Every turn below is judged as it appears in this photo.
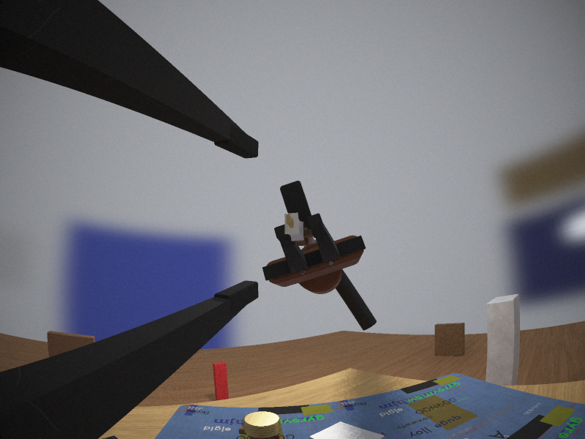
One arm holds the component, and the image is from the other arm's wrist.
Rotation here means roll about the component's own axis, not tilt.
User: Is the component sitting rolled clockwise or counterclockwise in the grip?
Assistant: Clockwise
